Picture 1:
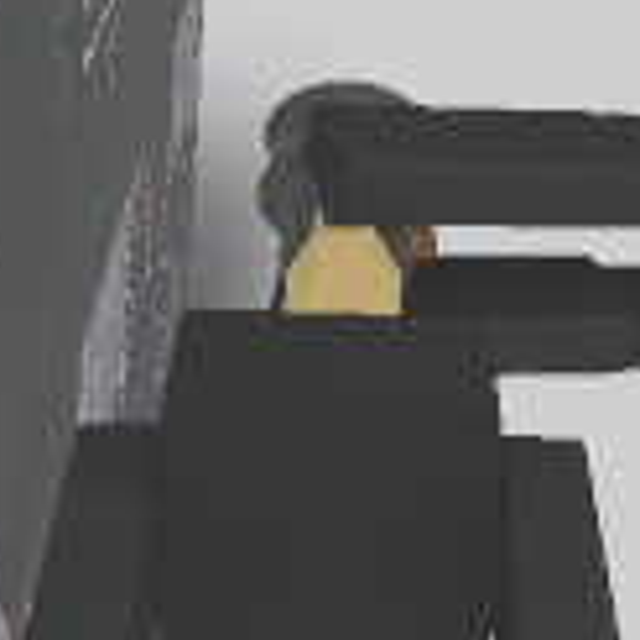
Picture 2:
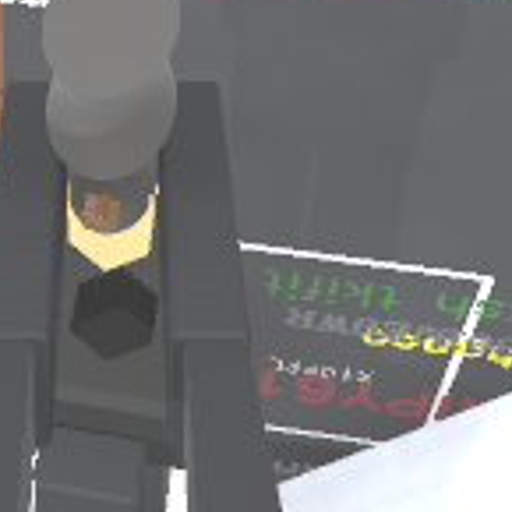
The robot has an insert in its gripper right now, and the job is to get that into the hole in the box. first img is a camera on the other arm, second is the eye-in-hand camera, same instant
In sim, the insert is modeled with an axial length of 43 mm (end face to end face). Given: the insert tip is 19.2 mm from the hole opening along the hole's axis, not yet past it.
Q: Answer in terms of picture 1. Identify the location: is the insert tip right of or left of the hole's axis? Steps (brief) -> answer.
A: Tip at (342, 328), hole at (354, 448)
Gap along the axis ≈ 19.2 mm
Pushed straight in, it lands at (338, 443)
Its miss has a component of 15.5 px left
Scale that way ≈ 10.81 px/mm
Offset = 15.5 / 10.81 = 1.4 mm
=> left

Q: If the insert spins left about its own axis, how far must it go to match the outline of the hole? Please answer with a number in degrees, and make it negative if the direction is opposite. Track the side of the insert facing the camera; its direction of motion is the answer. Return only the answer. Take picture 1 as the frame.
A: 0

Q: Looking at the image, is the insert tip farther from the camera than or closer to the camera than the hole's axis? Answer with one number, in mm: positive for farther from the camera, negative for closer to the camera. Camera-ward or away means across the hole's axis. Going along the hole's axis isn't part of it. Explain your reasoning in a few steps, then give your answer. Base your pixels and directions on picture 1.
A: Picture 1: tip at (342, 328), hole at (354, 448)
Picture 2: tip at (112, 228), hole at (114, 312)
Let g be the gap along the axis, d the offset away from picture 1's camera, and s the offset to the right in picture 1
s ≈ -1.4 mm
In picture 1 it looks 11.5 mm out along the axis: 0.58 g - 0.81 d - 0.01 s = 11.5
In picture 2 it looks -0.2 mm across the axis (right is positive): 0.98 d - 0.18 s = -0.2
Solving: g = 19.2 mm, d = -0.5 mm
=> -0.5
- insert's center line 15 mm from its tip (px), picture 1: (344, 253)
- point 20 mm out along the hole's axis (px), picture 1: (356, 328)
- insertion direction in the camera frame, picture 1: [-0.02, 0.30, -0.95]
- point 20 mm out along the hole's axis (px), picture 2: (114, 236)
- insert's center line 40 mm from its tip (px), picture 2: (111, 36)
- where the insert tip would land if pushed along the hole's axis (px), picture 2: (113, 302)
